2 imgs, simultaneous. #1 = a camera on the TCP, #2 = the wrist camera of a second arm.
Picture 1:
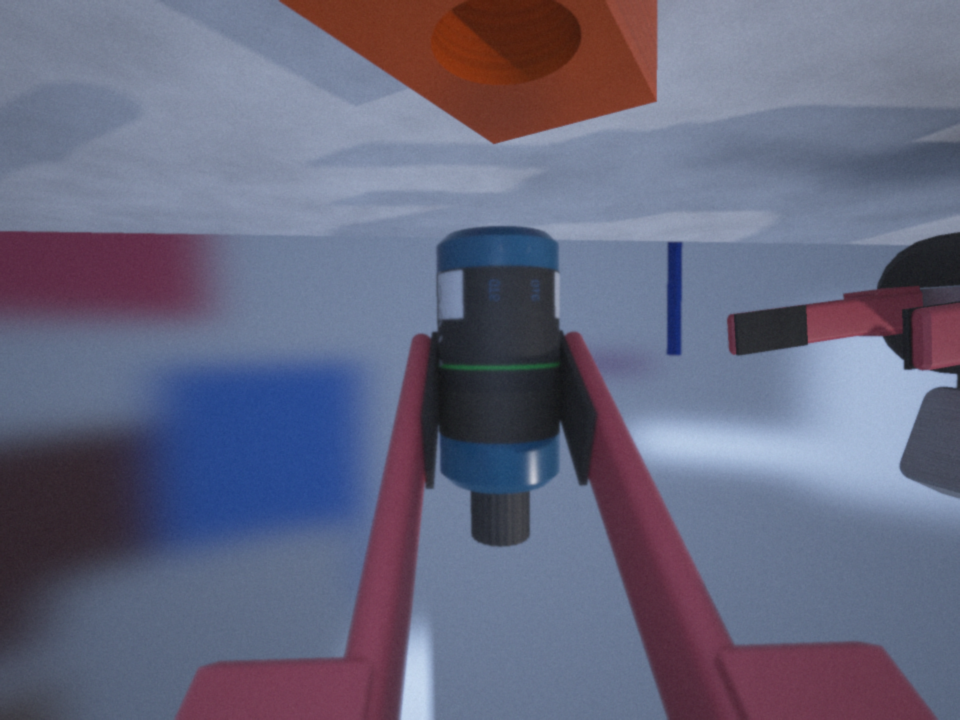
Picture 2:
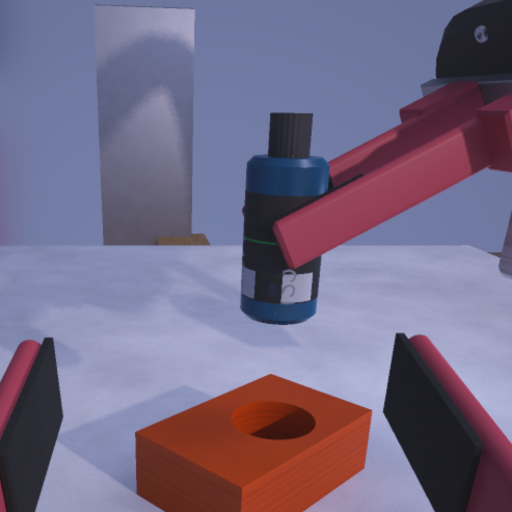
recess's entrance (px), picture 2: (273, 419)
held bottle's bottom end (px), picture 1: (497, 237)
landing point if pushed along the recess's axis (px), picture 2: (270, 416)
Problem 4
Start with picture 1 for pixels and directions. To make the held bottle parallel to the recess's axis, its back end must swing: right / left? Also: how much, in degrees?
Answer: 0°
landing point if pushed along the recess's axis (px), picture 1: (495, 46)
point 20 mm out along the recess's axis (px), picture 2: (276, 366)
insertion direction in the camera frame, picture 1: [-0.01, -1.00, -0.05]
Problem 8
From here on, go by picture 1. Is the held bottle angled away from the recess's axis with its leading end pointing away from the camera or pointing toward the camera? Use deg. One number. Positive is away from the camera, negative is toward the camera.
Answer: 0
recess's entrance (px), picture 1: (505, 45)
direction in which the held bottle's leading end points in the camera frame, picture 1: [-0.01, -1.00, -0.05]
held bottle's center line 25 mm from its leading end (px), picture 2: (282, 238)
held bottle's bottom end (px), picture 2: (277, 314)
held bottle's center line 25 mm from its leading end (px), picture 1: (498, 361)
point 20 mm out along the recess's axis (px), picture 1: (506, 149)
